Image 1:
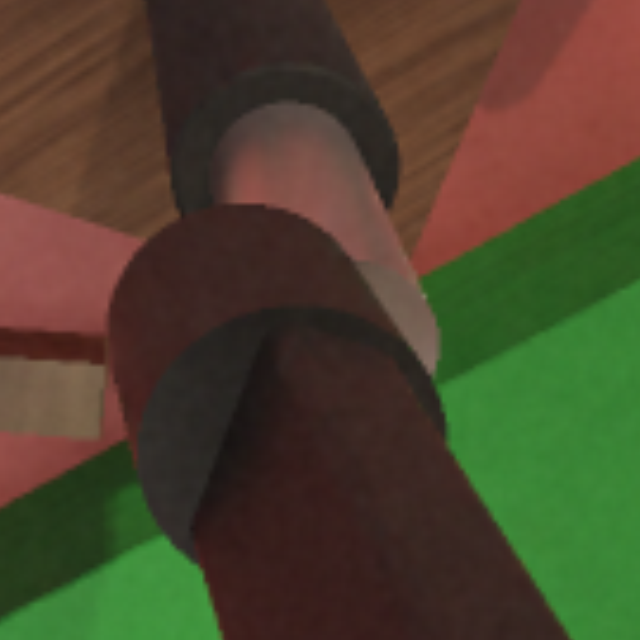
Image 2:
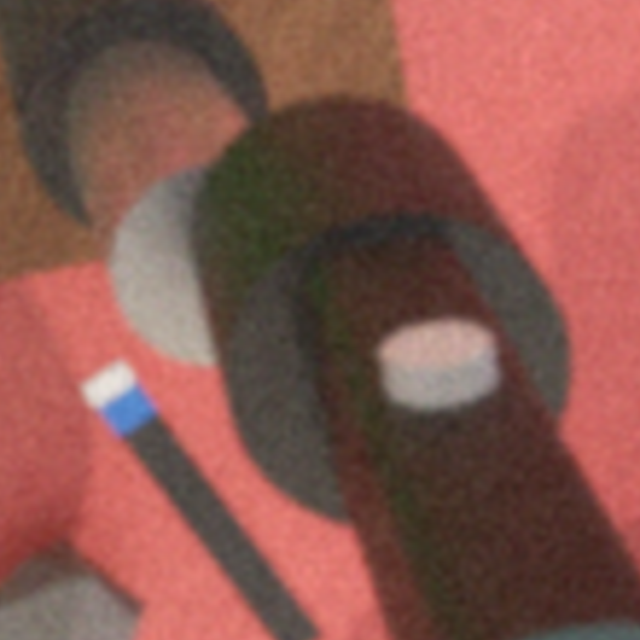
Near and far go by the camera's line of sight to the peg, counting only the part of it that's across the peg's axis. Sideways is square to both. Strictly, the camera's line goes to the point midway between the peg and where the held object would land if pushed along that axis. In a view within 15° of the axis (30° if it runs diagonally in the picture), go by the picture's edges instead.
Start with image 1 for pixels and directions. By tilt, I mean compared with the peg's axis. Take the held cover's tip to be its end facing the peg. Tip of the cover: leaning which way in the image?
Left
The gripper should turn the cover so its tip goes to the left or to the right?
So the tip goes to the right.
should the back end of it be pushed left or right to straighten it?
left
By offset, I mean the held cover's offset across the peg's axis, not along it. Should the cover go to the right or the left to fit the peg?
It should go to the right.
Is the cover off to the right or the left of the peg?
It's off to the left.
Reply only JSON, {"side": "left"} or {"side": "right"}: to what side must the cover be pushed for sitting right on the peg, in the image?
{"side": "right"}
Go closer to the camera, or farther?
Farther.
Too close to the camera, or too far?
Too close.
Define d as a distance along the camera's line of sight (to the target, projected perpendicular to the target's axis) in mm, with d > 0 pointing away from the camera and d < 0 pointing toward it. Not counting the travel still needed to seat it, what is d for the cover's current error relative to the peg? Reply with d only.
-4.0
